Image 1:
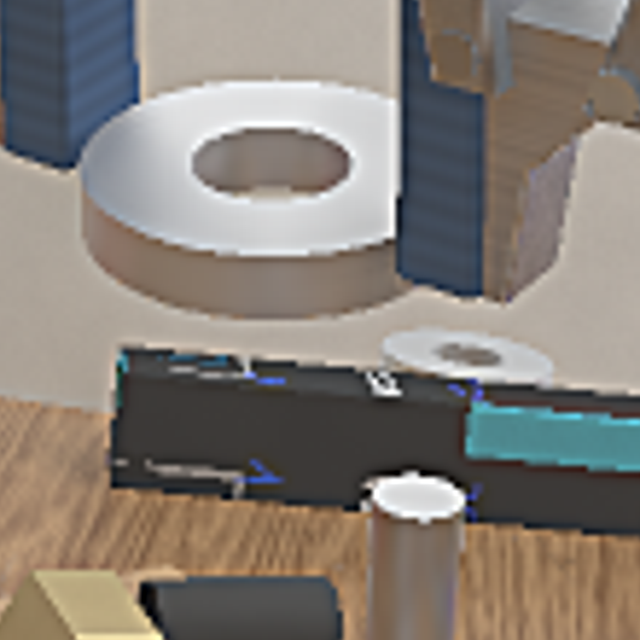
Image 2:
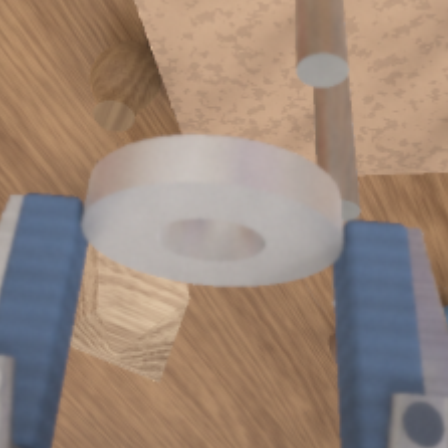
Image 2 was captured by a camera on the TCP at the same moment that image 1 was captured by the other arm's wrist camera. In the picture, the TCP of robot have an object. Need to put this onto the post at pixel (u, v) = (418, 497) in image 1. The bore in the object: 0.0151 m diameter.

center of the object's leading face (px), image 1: (271, 226)
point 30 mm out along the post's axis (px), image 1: (437, 200)
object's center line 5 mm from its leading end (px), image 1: (271, 179)
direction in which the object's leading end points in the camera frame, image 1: [0.04, 0.93, 0.37]
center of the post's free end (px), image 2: (322, 70)
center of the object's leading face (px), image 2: (213, 196)
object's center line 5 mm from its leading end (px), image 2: (211, 229)
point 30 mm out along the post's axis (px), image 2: (331, 240)
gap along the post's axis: 23.6 mm
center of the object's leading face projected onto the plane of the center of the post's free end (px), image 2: (223, 71)
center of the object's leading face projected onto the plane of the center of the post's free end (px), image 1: (261, 452)
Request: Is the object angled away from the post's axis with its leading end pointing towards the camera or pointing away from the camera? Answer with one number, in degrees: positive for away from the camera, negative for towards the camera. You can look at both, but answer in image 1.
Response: +5.2
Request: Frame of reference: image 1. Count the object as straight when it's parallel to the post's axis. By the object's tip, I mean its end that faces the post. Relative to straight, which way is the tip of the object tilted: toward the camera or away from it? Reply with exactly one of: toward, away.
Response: away
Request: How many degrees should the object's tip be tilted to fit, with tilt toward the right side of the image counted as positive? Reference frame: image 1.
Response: -2.7°
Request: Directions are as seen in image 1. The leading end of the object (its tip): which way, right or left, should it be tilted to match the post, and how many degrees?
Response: Left, 2.7°
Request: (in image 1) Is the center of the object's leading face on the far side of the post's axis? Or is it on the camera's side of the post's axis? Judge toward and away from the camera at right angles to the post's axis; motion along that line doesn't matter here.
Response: far side
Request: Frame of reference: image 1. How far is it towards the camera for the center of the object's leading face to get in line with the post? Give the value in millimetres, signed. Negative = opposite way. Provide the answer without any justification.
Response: +6.5
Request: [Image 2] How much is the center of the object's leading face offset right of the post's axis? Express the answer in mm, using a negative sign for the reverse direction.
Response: -16.3
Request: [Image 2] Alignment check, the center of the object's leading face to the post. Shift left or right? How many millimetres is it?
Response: 16.3 mm right
